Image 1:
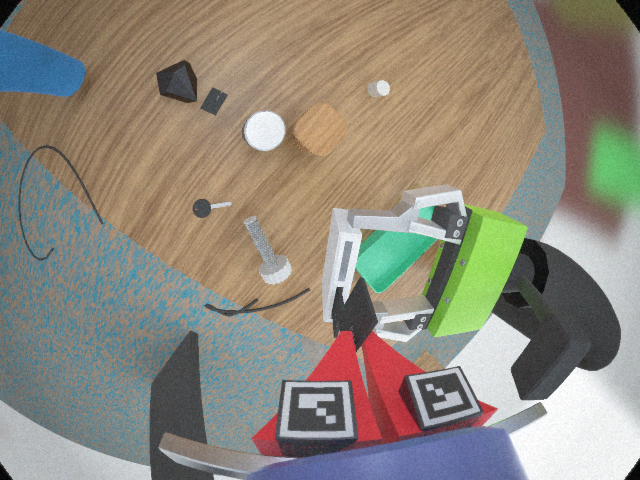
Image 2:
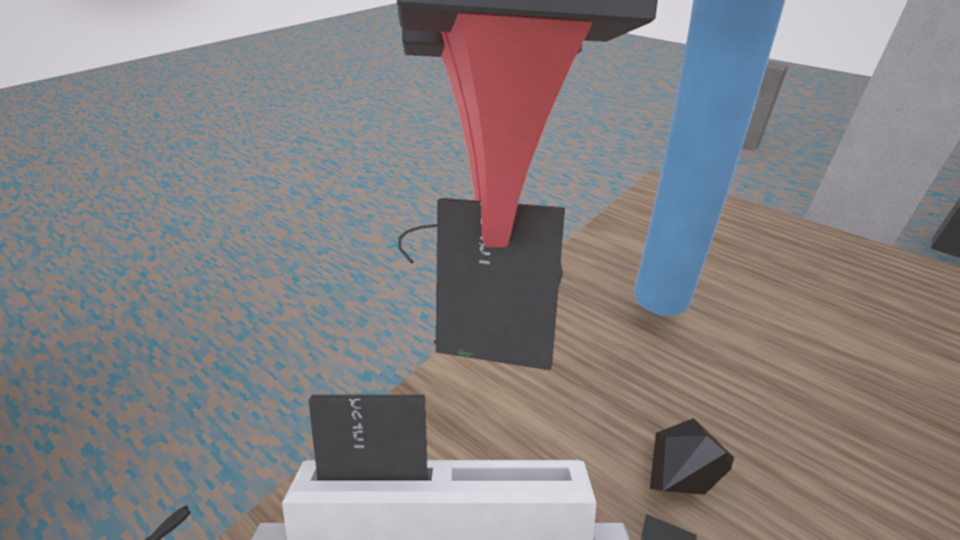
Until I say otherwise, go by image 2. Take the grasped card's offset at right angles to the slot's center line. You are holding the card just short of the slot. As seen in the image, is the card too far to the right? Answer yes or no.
No
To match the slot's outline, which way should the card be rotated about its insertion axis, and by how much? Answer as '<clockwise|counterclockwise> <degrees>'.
counterclockwise 16
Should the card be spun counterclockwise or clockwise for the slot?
Counterclockwise
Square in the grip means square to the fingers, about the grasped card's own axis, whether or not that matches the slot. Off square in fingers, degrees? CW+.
+23°
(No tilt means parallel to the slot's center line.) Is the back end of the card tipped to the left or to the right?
right
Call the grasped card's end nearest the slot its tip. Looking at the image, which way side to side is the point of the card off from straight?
Left
